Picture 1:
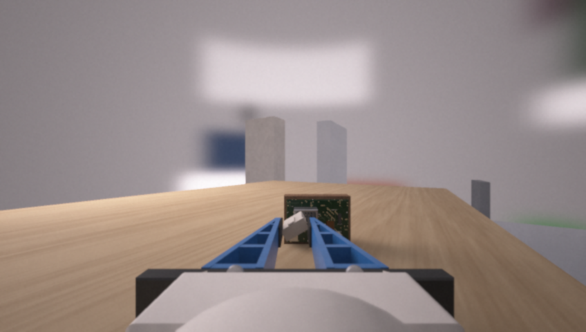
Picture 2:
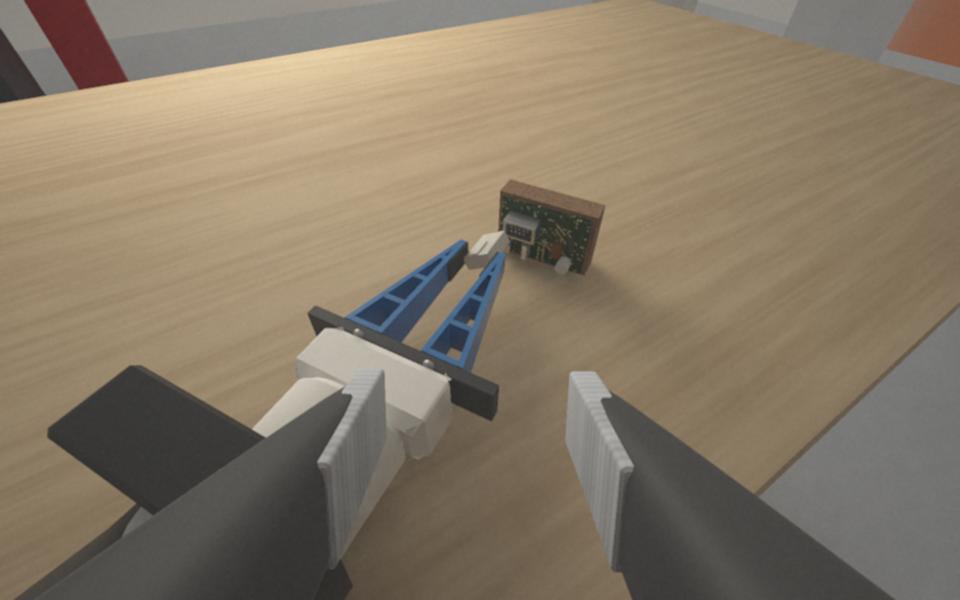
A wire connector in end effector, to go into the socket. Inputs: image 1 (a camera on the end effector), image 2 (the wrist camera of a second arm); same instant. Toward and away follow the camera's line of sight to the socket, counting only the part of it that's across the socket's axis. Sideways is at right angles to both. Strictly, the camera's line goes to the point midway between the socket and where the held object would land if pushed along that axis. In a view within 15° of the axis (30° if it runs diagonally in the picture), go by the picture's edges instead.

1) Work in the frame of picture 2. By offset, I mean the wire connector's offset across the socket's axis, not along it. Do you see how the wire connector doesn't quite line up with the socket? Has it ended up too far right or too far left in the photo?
It's ended up too far left.
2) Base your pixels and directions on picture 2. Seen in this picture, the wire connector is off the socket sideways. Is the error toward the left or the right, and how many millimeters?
Toward the left, 8.0 mm
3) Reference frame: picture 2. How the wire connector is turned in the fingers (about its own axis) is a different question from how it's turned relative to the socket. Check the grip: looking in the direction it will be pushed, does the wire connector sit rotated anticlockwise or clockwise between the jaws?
It sits rotated anticlockwise between the jaws.
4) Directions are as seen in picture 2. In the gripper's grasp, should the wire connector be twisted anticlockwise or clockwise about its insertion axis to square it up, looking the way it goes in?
Clockwise
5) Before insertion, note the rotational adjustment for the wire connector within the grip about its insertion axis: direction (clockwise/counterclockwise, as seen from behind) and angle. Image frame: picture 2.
Clockwise, 30°
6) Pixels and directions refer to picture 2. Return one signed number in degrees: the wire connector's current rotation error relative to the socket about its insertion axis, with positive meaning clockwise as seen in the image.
-30
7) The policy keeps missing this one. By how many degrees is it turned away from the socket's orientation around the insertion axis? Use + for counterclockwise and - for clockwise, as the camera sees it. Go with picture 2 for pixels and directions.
30°
